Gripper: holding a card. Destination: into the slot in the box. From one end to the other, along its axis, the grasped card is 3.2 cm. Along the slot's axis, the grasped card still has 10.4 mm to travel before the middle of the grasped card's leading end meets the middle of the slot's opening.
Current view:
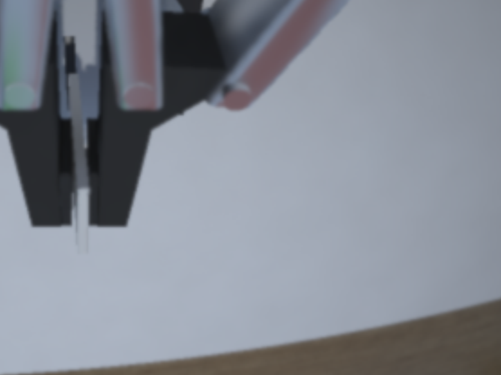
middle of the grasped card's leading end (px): (73, 111)
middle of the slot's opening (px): (70, 75)
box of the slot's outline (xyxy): [63, 35, 77, 110]
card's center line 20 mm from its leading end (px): (79, 177)
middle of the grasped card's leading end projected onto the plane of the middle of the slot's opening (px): (72, 83)
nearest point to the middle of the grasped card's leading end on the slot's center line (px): (71, 104)
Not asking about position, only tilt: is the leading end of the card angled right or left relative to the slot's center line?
left
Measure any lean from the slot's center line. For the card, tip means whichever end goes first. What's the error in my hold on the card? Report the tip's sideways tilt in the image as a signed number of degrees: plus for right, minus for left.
-2°
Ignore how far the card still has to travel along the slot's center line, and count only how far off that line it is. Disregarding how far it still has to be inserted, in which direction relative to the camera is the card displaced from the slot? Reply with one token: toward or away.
away
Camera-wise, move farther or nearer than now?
Nearer
